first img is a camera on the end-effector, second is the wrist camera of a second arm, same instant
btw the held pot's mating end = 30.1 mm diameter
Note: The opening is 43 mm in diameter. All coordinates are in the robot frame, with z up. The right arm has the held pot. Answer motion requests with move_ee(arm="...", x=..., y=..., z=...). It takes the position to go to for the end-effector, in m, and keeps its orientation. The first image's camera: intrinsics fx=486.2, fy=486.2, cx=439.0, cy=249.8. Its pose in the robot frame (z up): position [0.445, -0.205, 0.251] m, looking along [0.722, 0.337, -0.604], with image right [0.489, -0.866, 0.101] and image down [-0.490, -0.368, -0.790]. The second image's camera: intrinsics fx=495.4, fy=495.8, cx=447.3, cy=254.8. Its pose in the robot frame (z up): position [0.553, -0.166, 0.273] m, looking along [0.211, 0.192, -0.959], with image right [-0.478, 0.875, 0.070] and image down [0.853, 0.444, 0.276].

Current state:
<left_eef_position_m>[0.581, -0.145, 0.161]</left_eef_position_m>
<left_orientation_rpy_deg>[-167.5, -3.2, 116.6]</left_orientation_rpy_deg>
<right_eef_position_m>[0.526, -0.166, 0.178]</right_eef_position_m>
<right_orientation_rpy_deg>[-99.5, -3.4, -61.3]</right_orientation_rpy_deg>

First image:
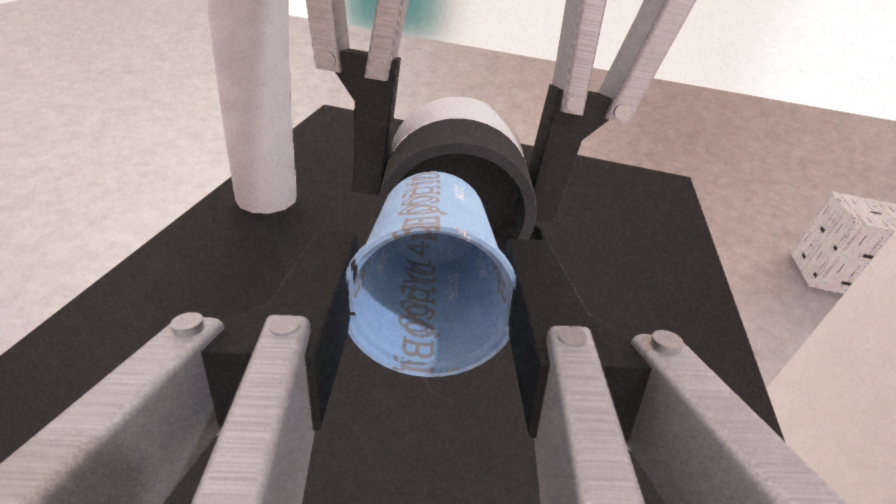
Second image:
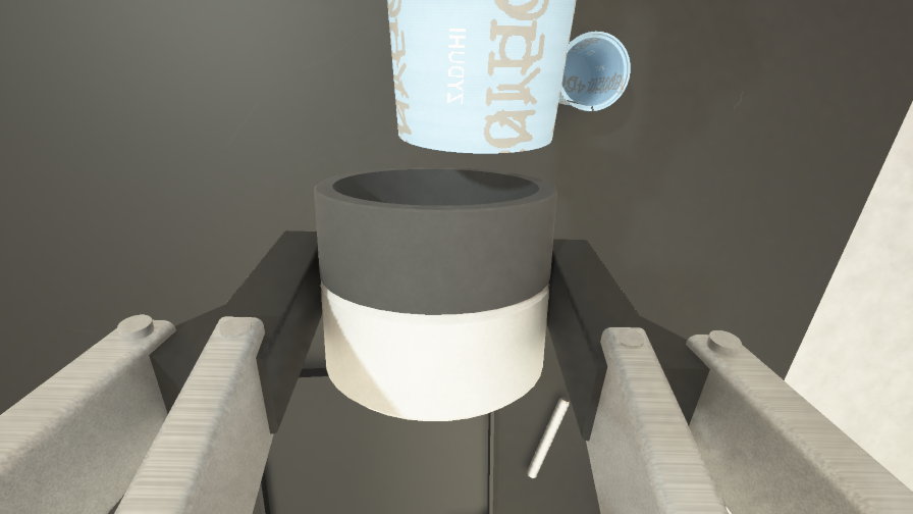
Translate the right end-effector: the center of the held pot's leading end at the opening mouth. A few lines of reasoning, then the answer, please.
Now at [0.526, -0.166, 0.178]
Move by [0.013, -0.002, -0.005]
x: 0.526 + 0.013 = 0.539
y: -0.166 - 0.002 = -0.168
z: 0.178 - 0.005 = 0.173
=> move_ee(arm="right", x=0.539, y=-0.168, z=0.173)
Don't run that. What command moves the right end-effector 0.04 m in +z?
move_ee(arm="right", x=0.526, y=-0.166, z=0.218)
